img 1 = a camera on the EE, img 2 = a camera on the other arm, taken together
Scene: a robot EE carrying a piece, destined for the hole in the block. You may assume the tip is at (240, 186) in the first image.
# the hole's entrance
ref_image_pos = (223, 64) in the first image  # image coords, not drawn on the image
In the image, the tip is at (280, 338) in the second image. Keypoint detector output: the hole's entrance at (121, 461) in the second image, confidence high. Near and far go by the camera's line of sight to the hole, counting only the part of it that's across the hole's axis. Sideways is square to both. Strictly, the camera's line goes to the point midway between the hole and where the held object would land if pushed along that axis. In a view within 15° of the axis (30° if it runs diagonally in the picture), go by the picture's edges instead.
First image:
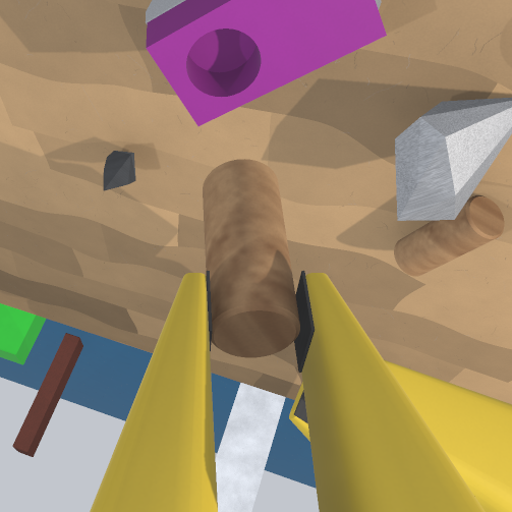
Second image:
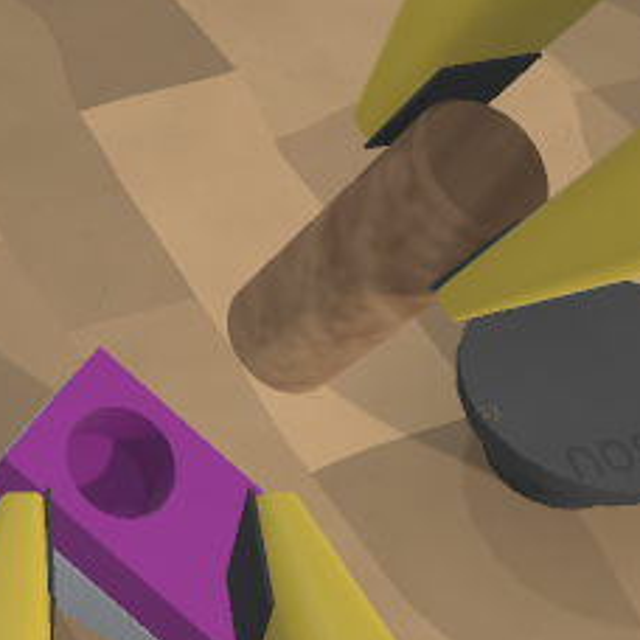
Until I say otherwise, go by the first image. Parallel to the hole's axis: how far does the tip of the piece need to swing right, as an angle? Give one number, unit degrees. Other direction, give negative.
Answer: 0
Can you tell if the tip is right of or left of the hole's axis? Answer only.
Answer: Right
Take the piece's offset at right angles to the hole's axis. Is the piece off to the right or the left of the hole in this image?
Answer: The right
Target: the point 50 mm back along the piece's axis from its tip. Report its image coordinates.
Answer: (253, 328)
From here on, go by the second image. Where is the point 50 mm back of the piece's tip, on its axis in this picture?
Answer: (477, 172)
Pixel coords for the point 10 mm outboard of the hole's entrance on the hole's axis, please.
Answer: (141, 445)
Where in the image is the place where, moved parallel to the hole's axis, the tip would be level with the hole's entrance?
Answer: (126, 467)
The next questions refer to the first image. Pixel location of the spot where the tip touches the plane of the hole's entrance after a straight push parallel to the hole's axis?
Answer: (227, 62)
